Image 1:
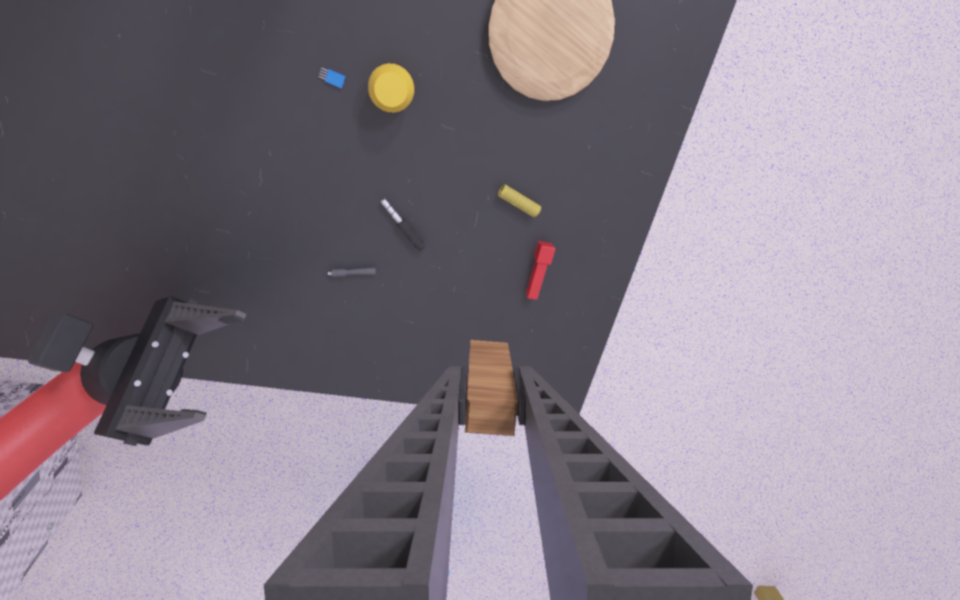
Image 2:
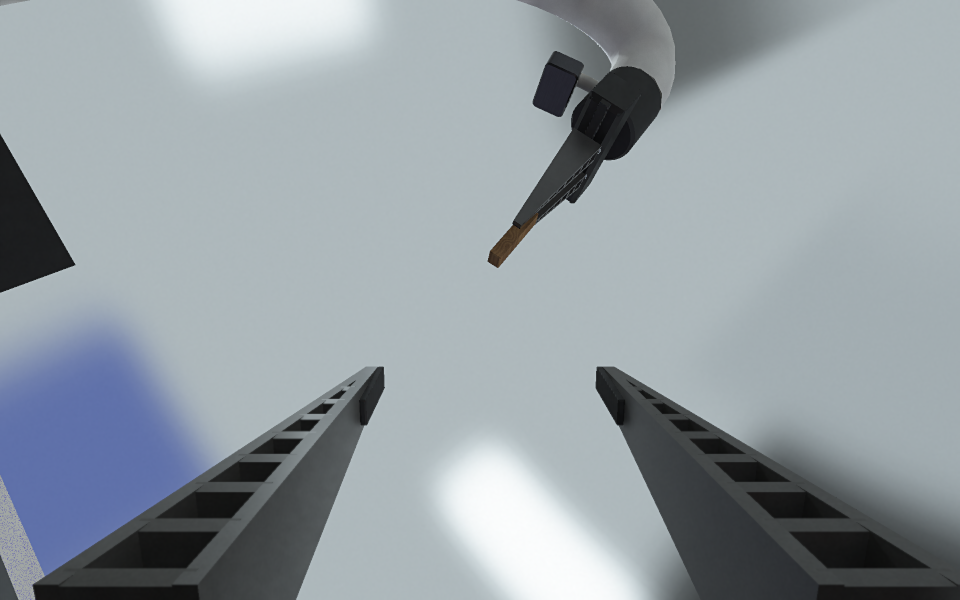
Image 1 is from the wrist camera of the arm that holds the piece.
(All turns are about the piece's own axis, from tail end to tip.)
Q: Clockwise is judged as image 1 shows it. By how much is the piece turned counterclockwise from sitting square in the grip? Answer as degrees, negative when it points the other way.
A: -5

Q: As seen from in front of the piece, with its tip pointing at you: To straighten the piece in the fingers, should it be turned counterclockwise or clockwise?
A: Clockwise

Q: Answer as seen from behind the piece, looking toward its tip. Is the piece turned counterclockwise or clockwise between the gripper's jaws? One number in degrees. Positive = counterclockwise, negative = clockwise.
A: -5

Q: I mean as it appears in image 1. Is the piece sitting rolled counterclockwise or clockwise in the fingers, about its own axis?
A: Clockwise
